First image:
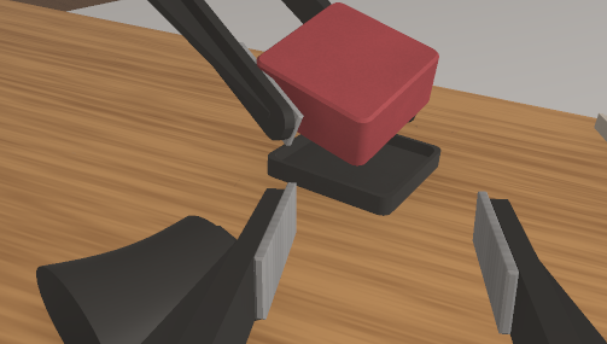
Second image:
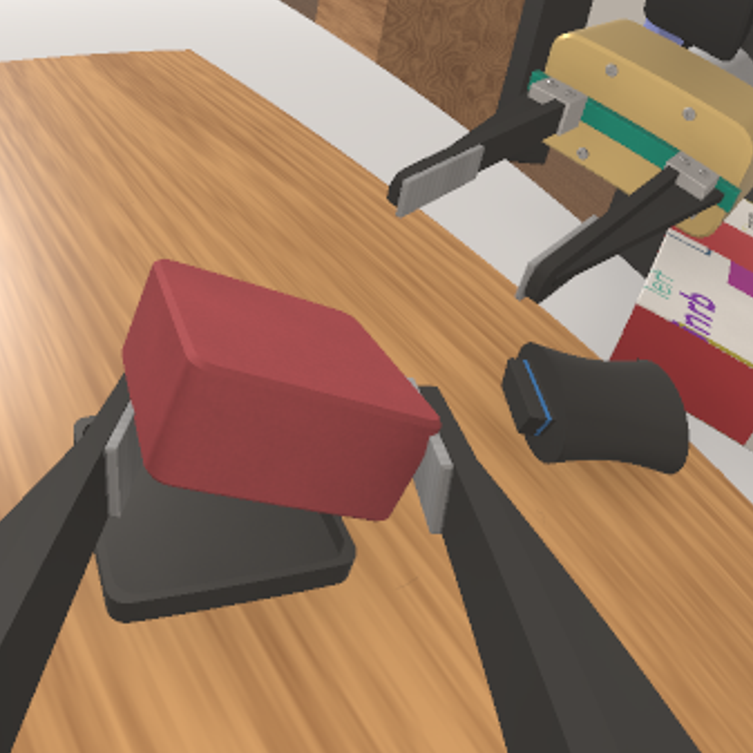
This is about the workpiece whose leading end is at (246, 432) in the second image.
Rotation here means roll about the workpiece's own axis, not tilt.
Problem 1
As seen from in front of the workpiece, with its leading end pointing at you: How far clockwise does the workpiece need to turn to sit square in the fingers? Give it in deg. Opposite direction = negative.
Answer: -18
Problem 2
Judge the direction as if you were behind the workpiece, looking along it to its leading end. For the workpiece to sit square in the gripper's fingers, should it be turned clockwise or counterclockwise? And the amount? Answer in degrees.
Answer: clockwise, 18°
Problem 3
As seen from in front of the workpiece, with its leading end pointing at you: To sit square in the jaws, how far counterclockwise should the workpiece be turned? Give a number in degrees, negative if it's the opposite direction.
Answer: 18
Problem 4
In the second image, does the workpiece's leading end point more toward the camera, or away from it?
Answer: away
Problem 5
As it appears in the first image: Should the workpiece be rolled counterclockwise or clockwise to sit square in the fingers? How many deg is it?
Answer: clockwise, 18°
